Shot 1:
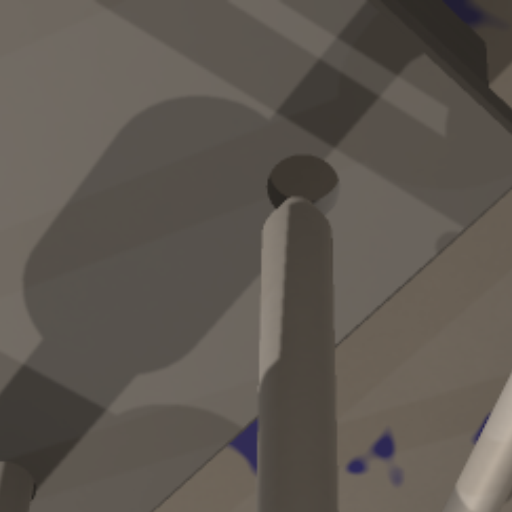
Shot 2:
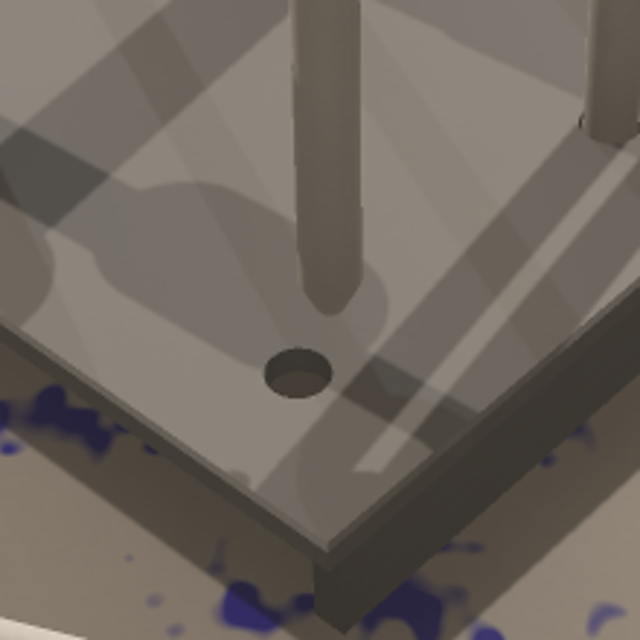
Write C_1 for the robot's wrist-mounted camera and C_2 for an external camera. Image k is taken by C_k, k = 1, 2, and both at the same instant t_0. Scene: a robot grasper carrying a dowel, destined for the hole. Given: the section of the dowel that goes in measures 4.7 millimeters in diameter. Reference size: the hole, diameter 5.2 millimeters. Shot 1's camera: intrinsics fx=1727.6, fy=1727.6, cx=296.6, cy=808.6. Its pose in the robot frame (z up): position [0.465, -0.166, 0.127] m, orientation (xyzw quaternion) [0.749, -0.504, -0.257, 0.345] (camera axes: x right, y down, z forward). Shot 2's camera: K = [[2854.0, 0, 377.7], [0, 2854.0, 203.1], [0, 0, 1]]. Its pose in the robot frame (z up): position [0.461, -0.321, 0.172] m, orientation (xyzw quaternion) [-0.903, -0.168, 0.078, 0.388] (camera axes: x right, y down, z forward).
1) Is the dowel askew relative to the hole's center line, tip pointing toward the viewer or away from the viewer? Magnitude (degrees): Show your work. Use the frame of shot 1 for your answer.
Tip at (297, 212)
20 mm back along its center line: (297, 396)
If it were straight, that would be at (285, 398)
The difference has a component of 3.0 px toward the viewer
At about 13.53 px/mm, that's 3.0 / 13.53 = 0.2 mm
Its back end leans asin(0.2 / 20) = 1° that way, so its tip points away from the viewer
=> Away, 1 deg

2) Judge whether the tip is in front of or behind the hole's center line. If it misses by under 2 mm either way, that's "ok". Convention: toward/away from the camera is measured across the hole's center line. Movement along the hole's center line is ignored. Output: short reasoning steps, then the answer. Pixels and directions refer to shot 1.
Shot 1: tip at (297, 212), hole at (303, 188)
Shot 2: tip at (330, 303), hole at (298, 373)
Let g be the gap along the axis, d the offset away from shot 1's camera, and s the offset to the right in shot 1
s ≈ -0.3 mm
In shot 1 it looks 1.6 mm out along the axis: 0.52 g + 0.85 d = 1.6
In shot 2 it looks 5.0 mm out along the axis: 0.69 g + 0.08 d - 0.72 s = 5.0
Solving: g = 7.2 mm, d = -2.5 mm
=> In front

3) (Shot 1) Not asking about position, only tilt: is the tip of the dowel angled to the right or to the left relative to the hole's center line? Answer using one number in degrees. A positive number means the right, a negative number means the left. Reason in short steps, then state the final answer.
Tip at (297, 212)
20 mm back along its center line: (297, 396)
If it were straight, that would be at (285, 398)
The difference has a component of 12.0 px to the right
At about 16.63 px/mm, that's 12.0 / 16.63 = 0.7 mm
Its back end leans asin(0.7 / 20) = 2° that way, so its tip points to the left
=> -2
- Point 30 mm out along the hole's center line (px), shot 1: (286, 461)
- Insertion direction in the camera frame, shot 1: [0.04, -0.78, 0.63]
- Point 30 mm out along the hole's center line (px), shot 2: (285, 70)
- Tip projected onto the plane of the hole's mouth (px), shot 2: (332, 371)
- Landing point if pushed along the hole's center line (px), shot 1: (301, 154)
